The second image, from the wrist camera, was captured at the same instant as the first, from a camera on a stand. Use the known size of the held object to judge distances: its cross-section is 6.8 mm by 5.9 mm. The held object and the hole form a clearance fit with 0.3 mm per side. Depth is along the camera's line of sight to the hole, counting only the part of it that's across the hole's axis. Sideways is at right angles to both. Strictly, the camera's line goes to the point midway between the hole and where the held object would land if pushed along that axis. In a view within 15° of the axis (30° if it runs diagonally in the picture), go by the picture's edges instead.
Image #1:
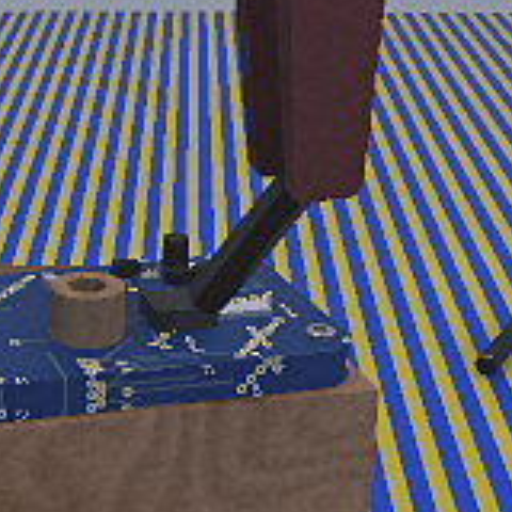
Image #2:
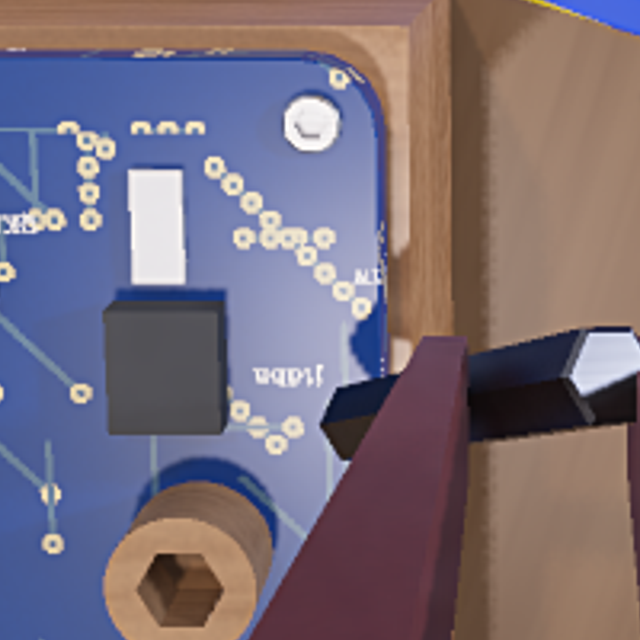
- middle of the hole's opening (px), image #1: [87, 285]
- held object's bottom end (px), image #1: [203, 301]
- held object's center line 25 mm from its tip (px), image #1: [285, 199]
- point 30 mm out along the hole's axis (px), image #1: [89, 119]
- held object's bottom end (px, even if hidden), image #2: [356, 423]
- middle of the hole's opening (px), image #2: [180, 590]
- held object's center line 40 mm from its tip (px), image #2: [588, 379]
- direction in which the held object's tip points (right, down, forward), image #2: [-0.45, 0.17, 0.88]
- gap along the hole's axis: 2 mm
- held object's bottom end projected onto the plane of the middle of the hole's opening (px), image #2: [358, 417]
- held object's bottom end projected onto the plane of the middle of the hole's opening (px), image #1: [202, 310]
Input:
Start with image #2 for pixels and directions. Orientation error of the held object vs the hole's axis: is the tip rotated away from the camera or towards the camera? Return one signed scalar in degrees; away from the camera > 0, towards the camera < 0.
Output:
30.3
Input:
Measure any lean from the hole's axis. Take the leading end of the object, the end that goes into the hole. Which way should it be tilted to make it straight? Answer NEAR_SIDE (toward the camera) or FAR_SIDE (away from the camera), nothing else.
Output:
NEAR_SIDE
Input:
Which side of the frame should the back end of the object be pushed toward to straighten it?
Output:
Left
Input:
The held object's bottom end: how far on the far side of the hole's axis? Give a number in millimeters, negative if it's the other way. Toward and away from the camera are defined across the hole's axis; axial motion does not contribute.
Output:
-20
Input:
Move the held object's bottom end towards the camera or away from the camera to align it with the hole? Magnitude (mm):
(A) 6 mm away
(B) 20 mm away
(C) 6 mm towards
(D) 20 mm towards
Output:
B
